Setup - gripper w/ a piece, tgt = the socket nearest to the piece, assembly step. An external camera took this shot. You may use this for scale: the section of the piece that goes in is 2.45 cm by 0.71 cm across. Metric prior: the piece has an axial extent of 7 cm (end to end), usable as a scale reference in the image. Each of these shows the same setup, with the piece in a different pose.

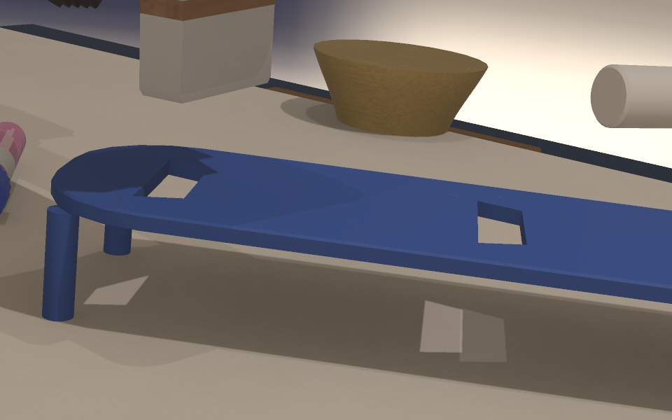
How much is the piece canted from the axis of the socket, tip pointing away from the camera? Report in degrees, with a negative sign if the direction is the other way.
7

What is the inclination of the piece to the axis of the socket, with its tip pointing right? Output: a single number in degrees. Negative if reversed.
3

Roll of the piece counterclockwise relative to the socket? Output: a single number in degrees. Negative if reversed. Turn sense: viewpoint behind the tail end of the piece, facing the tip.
-36

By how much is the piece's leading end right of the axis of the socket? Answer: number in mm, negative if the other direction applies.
5

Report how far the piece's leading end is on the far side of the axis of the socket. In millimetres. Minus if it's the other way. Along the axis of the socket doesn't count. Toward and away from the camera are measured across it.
-1
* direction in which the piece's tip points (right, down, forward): [-0.07, 0.92, 0.39]

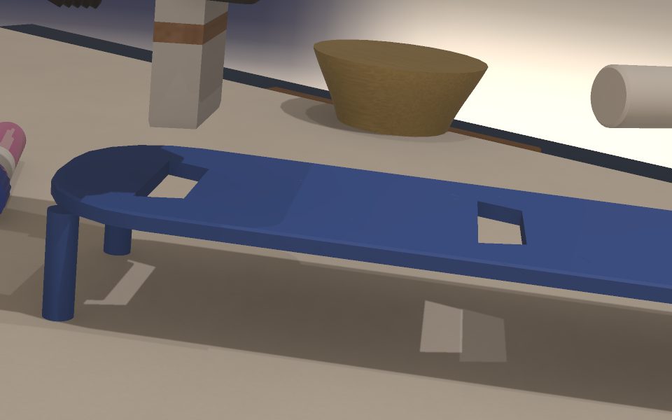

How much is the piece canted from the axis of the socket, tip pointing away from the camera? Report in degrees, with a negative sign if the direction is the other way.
0

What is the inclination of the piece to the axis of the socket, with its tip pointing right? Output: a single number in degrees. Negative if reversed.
1

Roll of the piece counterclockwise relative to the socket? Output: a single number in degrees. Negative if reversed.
0

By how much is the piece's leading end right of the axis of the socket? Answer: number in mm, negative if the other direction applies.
1

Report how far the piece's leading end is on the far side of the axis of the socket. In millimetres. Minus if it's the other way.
-2
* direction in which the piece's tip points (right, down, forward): [-0.10, 0.96, 0.27]

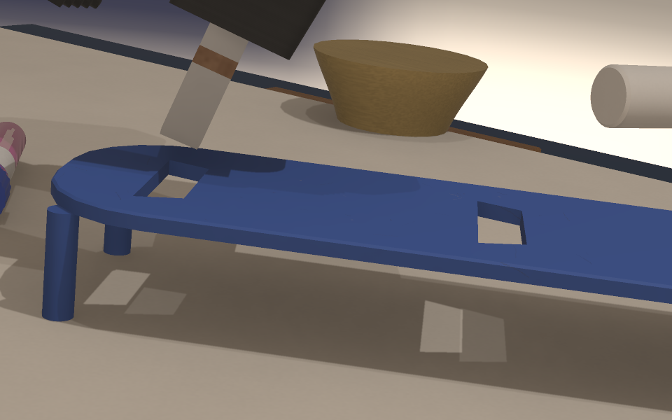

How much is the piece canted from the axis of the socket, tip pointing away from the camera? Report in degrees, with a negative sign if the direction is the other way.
-7

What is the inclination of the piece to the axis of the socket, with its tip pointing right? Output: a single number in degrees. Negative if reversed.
-20

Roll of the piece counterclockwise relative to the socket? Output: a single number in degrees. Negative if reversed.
8

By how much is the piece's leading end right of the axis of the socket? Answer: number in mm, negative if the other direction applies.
1

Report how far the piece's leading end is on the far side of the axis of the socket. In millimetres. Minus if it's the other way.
15
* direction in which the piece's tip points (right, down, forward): [-0.43, 0.90, 0.09]

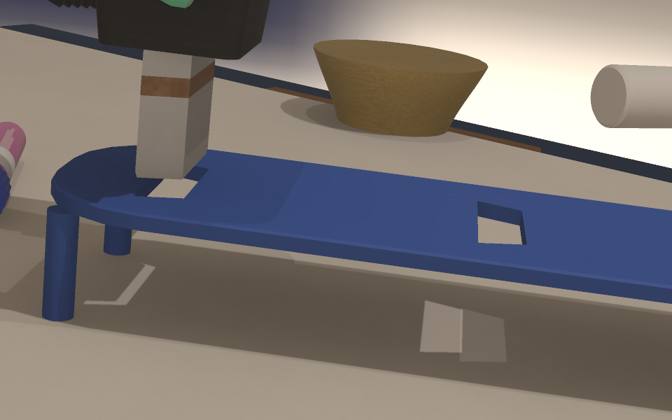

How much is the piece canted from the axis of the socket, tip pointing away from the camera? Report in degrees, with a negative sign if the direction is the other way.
0

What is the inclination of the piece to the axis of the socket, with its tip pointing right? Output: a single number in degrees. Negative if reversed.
0

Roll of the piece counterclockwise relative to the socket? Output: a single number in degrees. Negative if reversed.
0

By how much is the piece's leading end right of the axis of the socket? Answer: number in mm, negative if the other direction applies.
0

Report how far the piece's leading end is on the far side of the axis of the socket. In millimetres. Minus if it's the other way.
0
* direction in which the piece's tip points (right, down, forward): [-0.11, 0.96, 0.27]

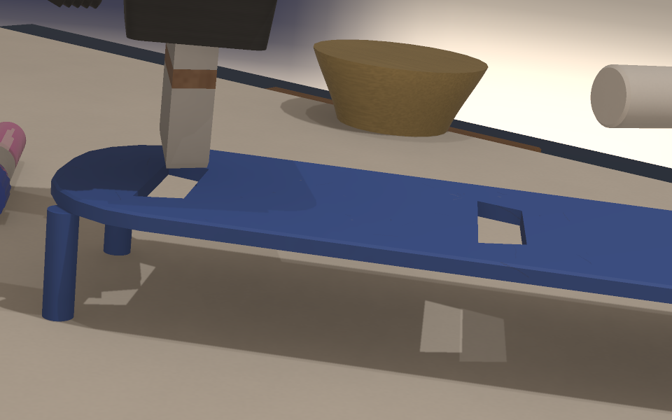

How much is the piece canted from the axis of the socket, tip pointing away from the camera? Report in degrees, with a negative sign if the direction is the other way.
0

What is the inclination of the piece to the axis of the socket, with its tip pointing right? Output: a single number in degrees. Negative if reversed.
0

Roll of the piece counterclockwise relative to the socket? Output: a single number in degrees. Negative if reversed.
16

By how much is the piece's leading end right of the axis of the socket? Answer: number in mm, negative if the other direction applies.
1

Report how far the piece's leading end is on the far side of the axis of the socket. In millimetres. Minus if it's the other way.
6
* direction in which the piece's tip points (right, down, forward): [-0.11, 0.95, 0.28]

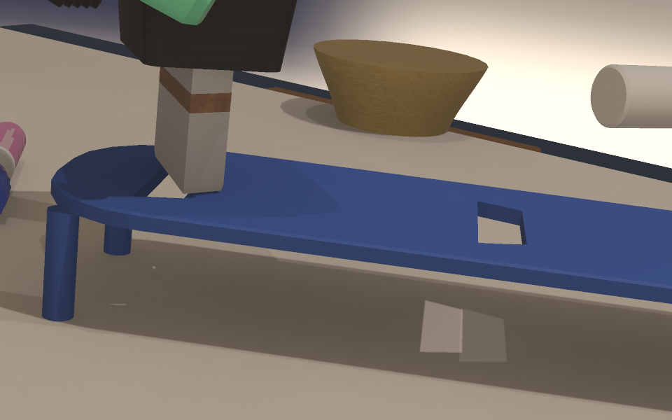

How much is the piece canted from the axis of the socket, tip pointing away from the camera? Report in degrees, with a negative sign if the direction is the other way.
0

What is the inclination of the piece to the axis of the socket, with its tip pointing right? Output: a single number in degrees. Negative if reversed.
0

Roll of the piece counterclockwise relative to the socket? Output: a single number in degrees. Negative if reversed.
25

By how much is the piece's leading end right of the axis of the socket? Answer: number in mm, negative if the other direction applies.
2

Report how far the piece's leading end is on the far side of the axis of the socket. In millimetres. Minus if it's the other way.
2
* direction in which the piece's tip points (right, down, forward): [-0.11, 0.96, 0.27]

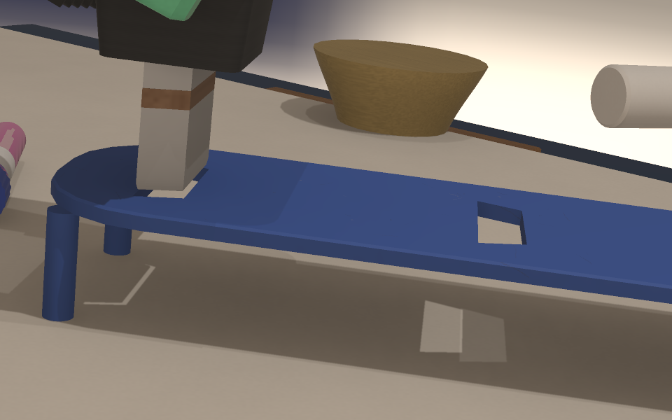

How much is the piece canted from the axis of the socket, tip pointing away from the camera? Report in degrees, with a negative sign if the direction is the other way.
0

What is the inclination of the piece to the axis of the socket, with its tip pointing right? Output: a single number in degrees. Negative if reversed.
0

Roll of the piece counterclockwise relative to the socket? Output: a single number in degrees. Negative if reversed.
0

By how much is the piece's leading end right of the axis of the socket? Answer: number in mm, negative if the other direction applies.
0

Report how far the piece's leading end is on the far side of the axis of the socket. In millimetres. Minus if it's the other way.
0
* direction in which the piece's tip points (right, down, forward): [-0.11, 0.96, 0.27]

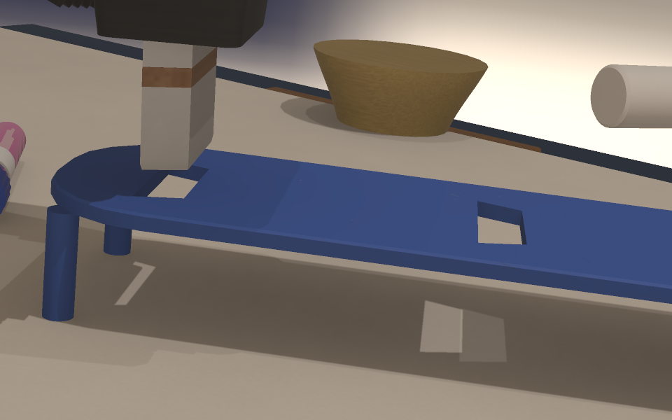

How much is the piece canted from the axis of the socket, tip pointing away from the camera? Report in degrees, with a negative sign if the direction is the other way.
1

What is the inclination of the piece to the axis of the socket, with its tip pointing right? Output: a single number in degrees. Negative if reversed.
2

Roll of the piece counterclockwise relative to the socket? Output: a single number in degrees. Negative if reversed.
0

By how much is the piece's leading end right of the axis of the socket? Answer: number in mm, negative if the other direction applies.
1

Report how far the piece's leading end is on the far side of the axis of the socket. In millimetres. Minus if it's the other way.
-2
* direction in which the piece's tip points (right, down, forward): [-0.07, 0.95, 0.30]
